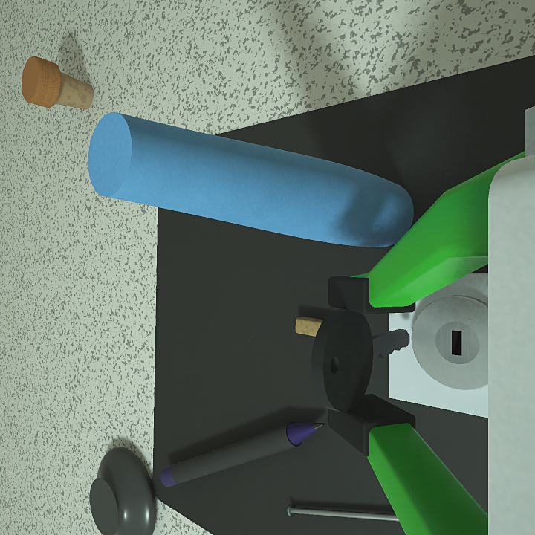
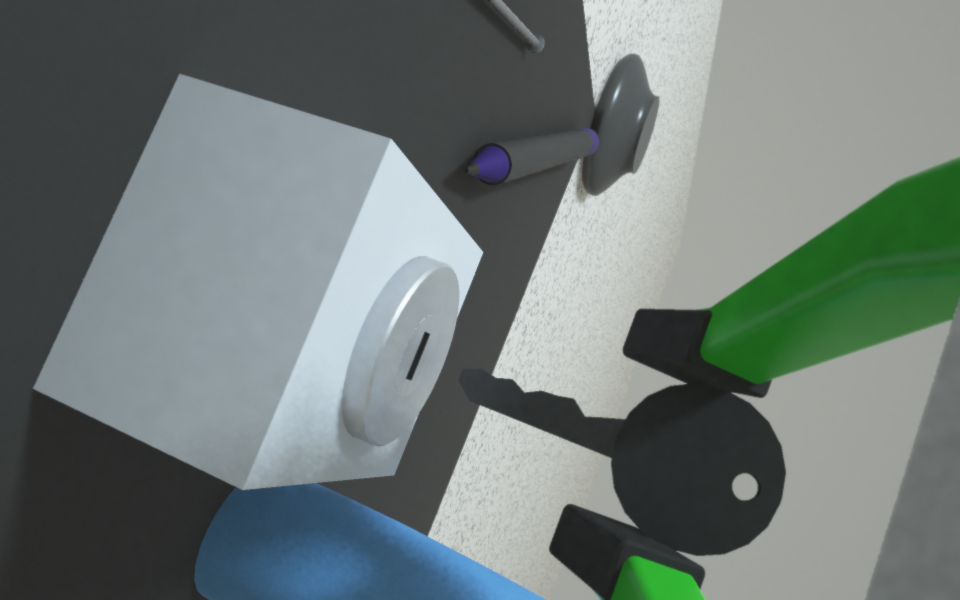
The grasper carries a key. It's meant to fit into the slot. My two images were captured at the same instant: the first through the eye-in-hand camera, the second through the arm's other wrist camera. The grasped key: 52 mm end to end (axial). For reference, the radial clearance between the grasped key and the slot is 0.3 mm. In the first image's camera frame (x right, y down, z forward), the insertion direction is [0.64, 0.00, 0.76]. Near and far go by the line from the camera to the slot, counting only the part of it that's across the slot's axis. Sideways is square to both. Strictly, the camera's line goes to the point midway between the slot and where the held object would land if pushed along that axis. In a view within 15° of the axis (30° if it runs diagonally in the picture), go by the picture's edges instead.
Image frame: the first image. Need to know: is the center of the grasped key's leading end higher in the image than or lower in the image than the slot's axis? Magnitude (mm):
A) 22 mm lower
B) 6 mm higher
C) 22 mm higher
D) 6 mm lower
B
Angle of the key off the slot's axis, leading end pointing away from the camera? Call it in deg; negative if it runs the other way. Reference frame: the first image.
0
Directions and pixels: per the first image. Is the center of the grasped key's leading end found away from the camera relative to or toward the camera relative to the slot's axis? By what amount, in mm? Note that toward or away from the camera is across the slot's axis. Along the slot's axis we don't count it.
13 mm away
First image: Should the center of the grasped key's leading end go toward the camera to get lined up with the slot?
Yes
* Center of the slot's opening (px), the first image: (456, 342)
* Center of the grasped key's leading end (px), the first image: (406, 338)
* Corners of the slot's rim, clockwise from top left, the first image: (451, 330), (461, 331), (461, 355), (451, 354)
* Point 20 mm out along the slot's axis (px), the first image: (434, 353)
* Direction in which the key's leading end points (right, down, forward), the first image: [0.64, 0.00, 0.76]
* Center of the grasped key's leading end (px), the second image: (462, 375)
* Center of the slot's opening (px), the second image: (417, 356)
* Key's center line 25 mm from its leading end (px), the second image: (606, 432)
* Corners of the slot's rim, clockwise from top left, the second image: (424, 330), (430, 334), (411, 380), (405, 378)
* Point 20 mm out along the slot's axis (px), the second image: (543, 405)
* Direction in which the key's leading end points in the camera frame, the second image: [-0.91, -0.33, 0.27]
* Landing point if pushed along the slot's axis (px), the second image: (443, 367)
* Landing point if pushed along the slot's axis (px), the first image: (410, 337)
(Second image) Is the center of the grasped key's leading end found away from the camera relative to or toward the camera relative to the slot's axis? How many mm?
14 mm away
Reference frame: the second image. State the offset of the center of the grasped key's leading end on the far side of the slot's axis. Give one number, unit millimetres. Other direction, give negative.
14
